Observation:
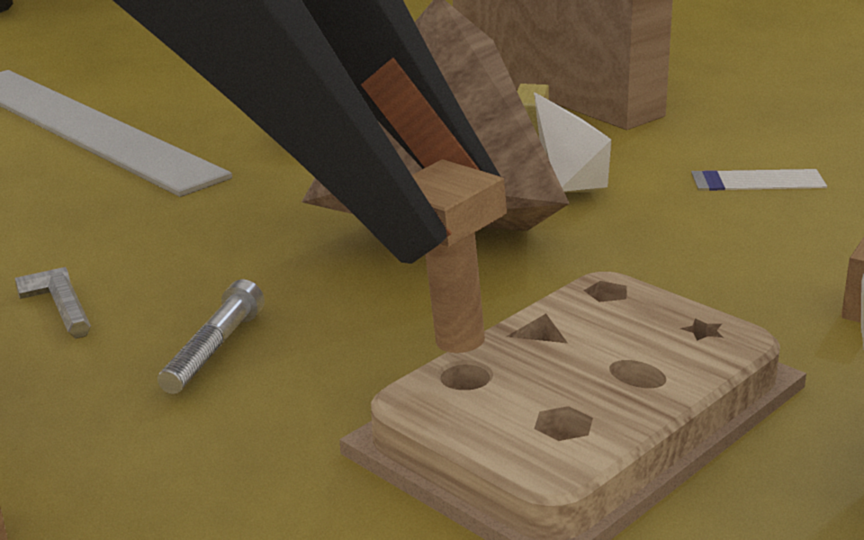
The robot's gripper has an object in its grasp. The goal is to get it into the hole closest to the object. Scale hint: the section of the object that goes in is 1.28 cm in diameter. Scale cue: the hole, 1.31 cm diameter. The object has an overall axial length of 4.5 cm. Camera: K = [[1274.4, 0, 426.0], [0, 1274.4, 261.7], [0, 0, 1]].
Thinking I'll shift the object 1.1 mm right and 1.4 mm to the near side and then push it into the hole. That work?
Not yet. That move goes the wrong way. Tilt the object's top 4 degrees right, pivoting on its tip. Move the object 1.1 mm right and 1.4 mm to the far side. Then slide it straight in.
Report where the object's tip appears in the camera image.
(460, 339)
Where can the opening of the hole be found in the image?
(465, 374)
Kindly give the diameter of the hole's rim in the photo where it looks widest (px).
49
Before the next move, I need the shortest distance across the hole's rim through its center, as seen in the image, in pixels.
26
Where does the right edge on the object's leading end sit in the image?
(484, 337)
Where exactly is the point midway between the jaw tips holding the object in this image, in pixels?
(457, 224)
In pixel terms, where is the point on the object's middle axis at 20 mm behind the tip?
(453, 272)
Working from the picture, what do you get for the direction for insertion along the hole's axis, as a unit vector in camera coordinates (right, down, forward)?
[0.03, 0.89, 0.46]
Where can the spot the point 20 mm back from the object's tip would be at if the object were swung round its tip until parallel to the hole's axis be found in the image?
(459, 271)
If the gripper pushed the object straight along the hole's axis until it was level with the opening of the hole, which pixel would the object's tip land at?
(461, 377)
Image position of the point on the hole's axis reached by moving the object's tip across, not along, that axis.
(464, 336)
